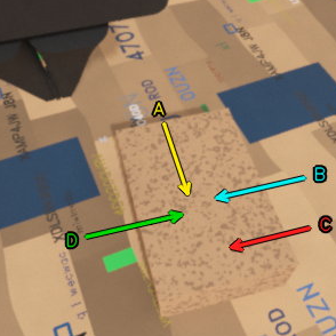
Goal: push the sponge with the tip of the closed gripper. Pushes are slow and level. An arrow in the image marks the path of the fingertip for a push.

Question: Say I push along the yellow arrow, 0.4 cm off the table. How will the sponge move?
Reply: It slides along with almost no turn.
